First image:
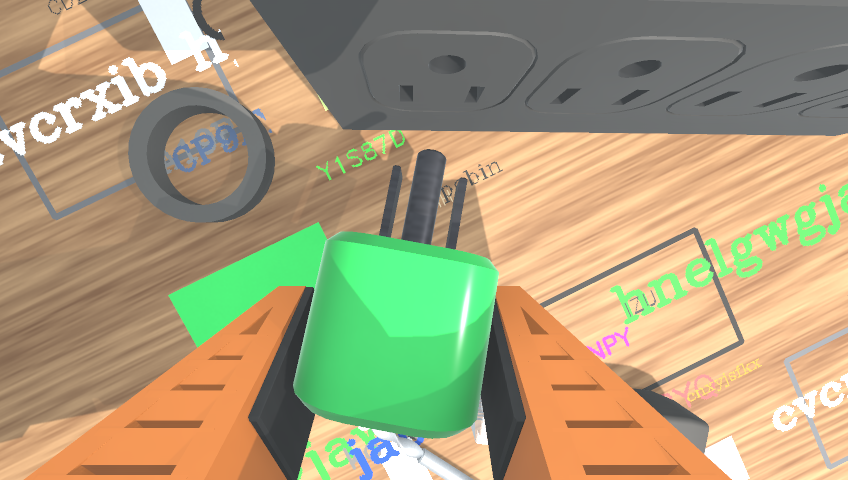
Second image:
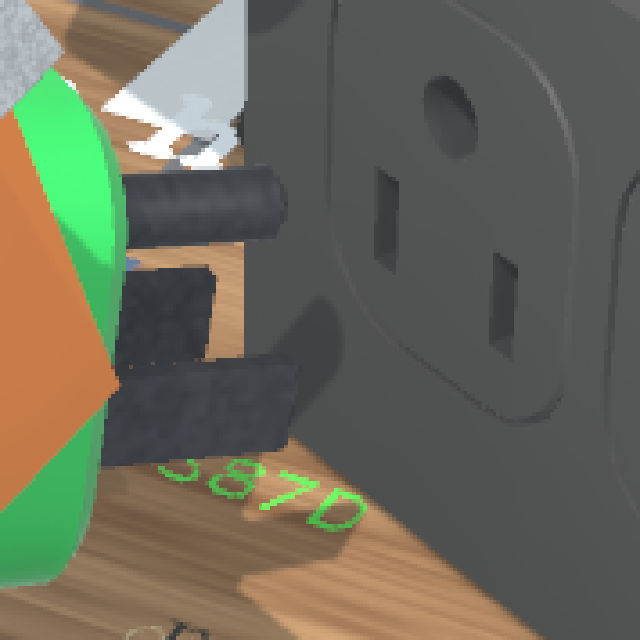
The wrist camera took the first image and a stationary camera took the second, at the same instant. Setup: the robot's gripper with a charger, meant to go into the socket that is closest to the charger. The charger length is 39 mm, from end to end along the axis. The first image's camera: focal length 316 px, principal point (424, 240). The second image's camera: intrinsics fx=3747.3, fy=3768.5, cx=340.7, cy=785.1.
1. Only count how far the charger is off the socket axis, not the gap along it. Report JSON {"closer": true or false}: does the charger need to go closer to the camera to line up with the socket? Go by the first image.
{"closer": true}
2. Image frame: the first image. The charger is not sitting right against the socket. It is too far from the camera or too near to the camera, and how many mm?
Too far from the camera, by 2.6 mm.
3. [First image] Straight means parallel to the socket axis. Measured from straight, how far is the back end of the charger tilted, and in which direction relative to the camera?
11°, toward the camera
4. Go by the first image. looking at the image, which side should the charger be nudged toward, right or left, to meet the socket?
right
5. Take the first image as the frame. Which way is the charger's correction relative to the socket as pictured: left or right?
Right
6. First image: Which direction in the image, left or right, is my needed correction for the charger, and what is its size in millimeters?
Right, 2.1 mm
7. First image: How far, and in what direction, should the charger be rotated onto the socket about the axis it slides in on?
3 degrees clockwise
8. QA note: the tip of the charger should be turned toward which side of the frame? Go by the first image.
Left
